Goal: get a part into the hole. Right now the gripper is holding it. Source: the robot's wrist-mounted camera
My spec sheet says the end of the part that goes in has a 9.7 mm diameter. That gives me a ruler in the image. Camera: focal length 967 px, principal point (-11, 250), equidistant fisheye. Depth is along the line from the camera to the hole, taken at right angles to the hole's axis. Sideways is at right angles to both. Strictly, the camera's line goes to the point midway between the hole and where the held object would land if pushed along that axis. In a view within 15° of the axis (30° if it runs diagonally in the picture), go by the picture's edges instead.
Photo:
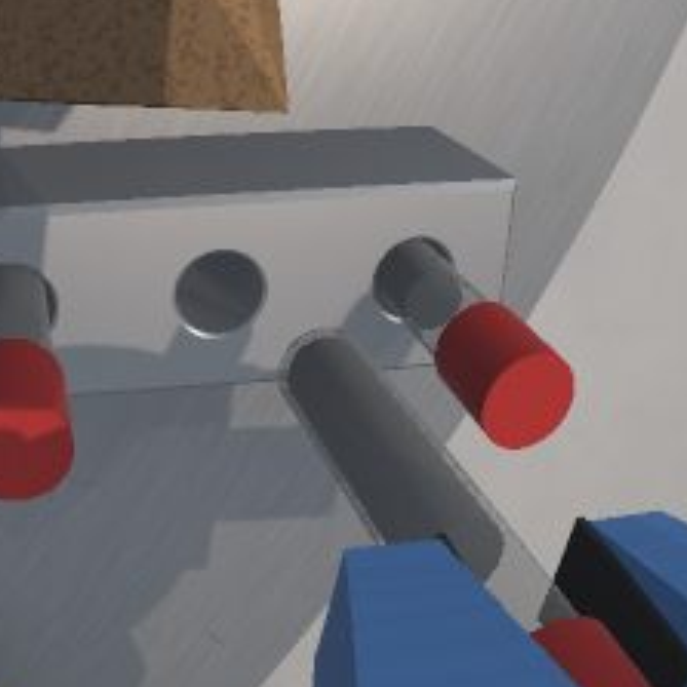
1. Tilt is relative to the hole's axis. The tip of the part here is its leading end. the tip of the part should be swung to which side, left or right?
right

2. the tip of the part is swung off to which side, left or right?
left

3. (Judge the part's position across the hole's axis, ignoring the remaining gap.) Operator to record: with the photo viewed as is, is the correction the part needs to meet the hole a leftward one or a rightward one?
Leftward

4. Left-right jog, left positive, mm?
5.7 mm

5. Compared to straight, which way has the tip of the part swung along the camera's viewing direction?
Toward the camera
